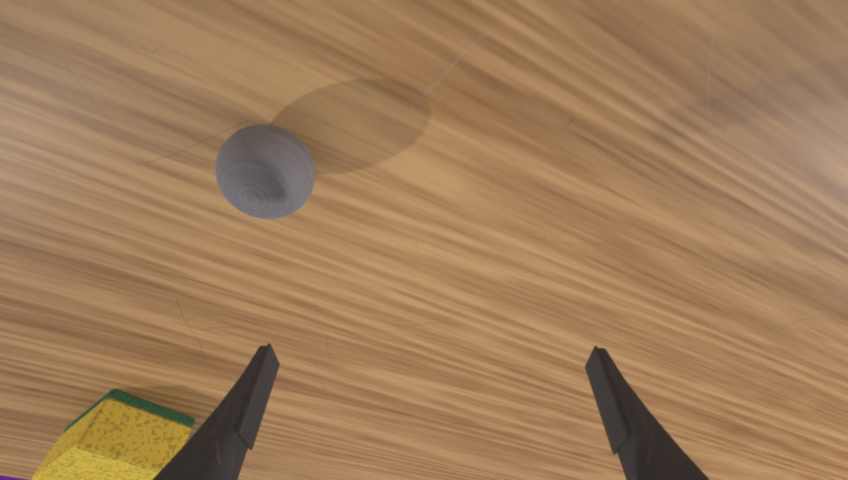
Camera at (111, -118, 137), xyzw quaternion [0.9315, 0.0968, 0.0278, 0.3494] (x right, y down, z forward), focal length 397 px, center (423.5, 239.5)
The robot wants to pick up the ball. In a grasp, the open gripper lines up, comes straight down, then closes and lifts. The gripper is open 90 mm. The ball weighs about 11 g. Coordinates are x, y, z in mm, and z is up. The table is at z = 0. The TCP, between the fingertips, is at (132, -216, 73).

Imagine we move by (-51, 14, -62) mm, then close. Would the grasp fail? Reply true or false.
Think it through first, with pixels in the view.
Open fingertips: (182, 169) and (427, 169)
Their height above the table: 12 mm
Way in: clear.
The fingers overlap it by 21 mm from their tips.
Width at the pads: 32 mm
Once gripped, the pads press on it head-on.
Weight: about 11 g
Center of mass: (267, 172), 1 mm horizontally from the middle of where it's gripped
The pads can hold that.
Answer: false

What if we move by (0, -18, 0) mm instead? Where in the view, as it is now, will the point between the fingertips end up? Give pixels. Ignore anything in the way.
(418, 387)

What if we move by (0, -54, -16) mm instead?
(402, 395)

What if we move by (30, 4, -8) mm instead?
(529, 336)

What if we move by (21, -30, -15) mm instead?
(470, 370)
